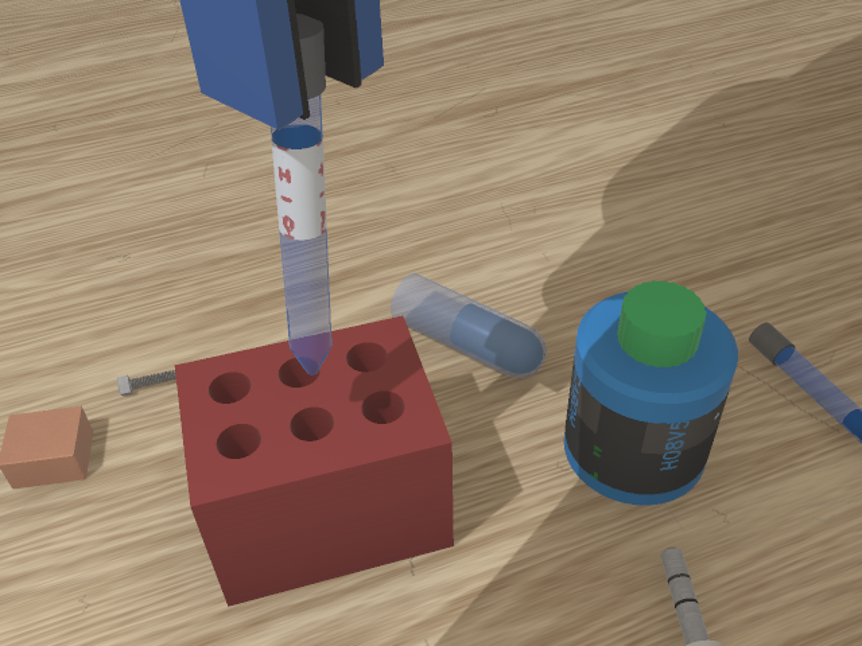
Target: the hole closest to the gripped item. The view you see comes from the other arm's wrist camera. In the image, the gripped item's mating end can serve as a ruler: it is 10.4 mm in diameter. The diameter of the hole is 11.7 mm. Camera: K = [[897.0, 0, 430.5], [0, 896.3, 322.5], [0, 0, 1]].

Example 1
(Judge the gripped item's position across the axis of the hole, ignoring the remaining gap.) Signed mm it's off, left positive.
-2.5 mm
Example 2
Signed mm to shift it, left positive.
2.5 mm
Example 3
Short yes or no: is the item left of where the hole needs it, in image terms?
No
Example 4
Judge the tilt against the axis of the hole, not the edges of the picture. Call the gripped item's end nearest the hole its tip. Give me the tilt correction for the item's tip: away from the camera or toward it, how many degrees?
Away from the camera, 3.2°
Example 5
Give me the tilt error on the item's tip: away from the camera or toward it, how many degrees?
Toward the camera, 3.2°
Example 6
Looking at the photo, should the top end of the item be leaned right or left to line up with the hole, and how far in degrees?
Left, 4.6°
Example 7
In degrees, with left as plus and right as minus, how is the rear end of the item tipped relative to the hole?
-4.6°
